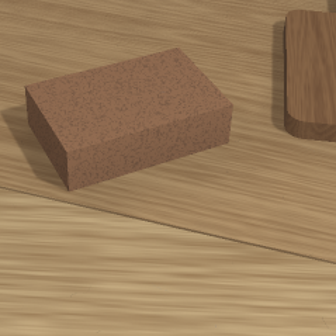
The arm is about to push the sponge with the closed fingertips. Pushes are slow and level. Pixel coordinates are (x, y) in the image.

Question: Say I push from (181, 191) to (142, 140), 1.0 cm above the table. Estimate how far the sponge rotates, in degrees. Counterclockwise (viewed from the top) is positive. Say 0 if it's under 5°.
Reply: 0
